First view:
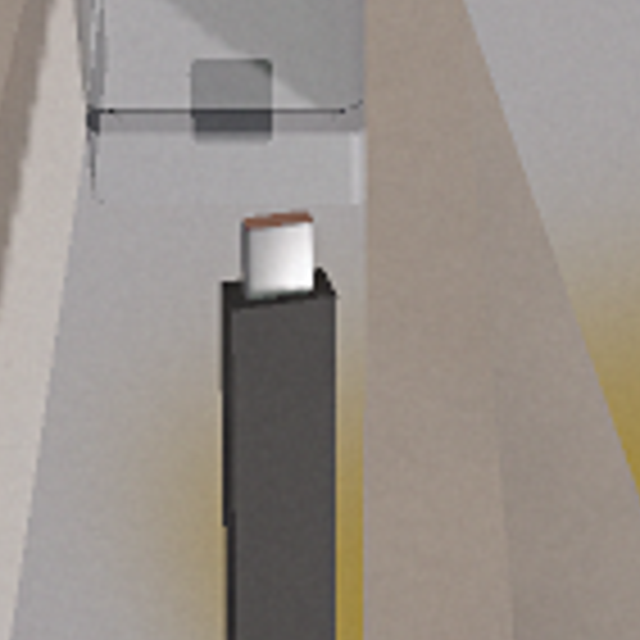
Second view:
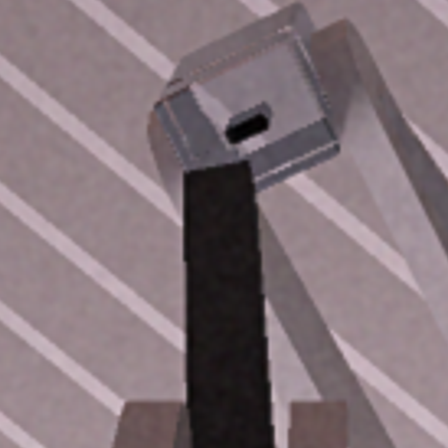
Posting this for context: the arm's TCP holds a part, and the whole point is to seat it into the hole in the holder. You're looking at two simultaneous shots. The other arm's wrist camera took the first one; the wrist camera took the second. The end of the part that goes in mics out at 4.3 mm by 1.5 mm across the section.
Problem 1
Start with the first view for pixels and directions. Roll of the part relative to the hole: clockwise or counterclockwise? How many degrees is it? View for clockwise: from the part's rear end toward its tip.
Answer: Clockwise, 16°
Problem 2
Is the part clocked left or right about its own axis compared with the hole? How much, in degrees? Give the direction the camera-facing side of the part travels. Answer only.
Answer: Right, 16°
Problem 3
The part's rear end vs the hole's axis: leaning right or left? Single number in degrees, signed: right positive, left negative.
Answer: -1
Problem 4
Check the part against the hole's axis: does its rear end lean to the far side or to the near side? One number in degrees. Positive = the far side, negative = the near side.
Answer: -14
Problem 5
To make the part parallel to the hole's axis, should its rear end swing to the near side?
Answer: No
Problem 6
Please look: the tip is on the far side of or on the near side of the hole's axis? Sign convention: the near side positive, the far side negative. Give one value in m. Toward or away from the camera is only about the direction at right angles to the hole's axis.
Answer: 0.0002
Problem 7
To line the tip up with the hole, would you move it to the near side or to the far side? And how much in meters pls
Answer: Far side, 0.0002 m
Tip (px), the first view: [277, 219]
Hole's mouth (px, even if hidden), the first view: [233, 132]
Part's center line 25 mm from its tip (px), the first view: [279, 552]
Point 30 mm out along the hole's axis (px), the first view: [247, 464]
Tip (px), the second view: [218, 157]
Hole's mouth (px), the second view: [247, 129]
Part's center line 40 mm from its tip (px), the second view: [228, 378]
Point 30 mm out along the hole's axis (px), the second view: [217, 211]
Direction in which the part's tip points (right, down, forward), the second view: [-0.08, -0.63, 0.78]
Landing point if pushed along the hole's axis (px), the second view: [225, 139]
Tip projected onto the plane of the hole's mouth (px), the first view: [275, 133]
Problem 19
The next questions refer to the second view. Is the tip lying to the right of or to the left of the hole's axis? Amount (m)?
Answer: Left, 0.0022 m
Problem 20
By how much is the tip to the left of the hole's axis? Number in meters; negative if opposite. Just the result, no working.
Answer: 0.0022
